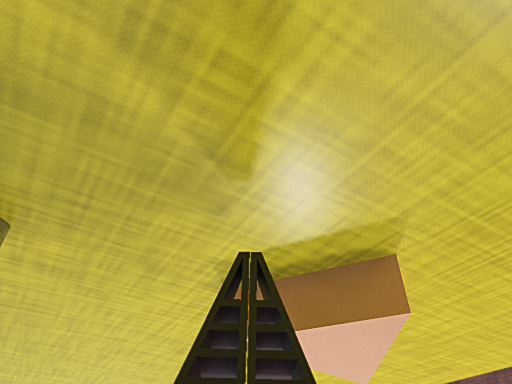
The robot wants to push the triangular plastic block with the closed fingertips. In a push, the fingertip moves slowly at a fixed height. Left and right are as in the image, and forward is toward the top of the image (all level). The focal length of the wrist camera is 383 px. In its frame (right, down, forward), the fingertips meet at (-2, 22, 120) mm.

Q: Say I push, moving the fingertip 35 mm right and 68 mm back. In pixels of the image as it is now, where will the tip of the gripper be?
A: (330, 340)

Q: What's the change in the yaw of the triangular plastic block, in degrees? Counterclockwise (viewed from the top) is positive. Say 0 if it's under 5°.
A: 0

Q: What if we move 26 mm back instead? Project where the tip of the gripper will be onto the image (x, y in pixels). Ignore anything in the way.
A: (250, 297)

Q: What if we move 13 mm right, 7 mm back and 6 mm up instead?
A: (289, 291)
